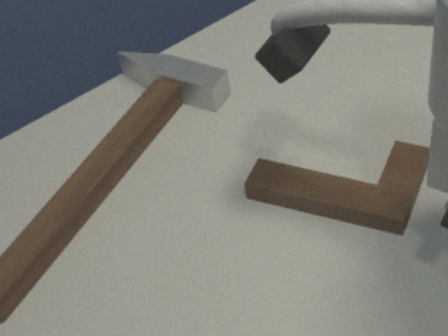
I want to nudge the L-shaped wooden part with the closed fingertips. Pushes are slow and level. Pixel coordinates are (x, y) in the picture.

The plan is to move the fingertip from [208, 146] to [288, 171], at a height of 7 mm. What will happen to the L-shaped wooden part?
It slides along with almost no turn.
